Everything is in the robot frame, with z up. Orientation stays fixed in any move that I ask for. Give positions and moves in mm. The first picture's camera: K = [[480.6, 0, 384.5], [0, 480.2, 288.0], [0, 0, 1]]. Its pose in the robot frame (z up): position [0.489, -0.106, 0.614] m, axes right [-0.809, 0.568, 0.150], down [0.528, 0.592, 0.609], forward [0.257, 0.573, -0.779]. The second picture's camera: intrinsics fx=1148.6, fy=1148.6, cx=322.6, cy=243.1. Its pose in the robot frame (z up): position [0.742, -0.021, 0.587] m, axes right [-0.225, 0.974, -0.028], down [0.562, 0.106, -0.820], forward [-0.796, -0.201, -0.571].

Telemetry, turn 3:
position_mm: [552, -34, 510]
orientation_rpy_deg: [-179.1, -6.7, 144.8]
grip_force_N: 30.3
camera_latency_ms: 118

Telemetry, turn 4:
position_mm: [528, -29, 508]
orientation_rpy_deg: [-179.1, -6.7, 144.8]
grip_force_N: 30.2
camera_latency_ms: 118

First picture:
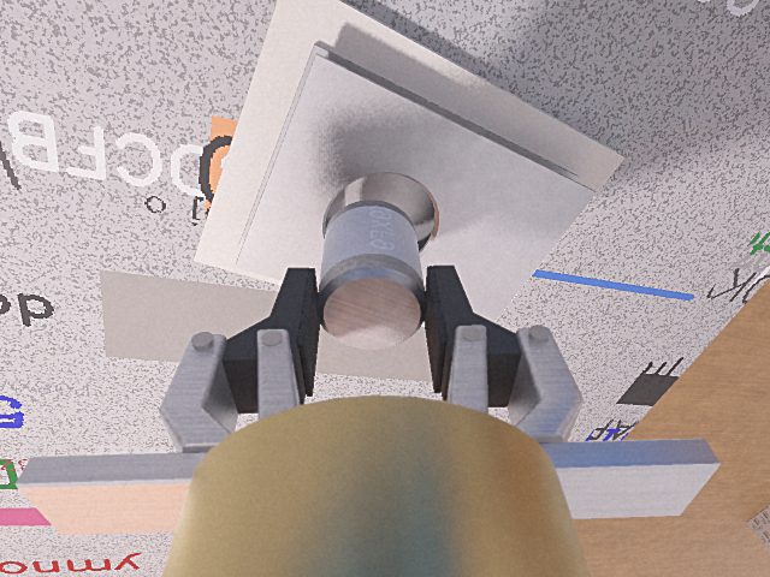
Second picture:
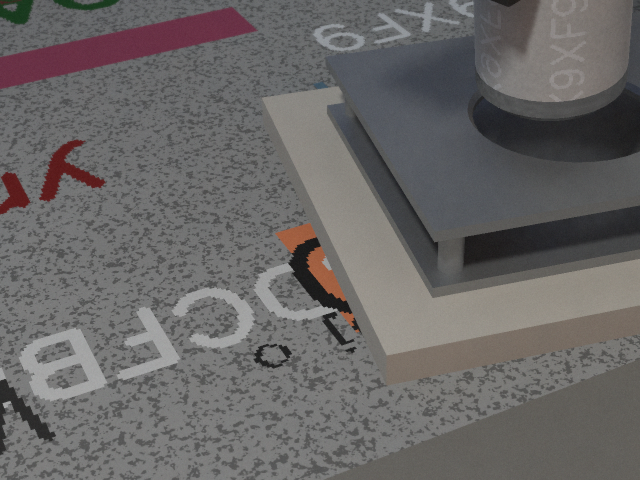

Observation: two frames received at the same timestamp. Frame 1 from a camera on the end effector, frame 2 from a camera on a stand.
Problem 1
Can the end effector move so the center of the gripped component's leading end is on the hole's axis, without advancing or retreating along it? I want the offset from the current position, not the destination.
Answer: [-3, 4, 0]

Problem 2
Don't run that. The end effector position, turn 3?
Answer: [552, -34, 510]
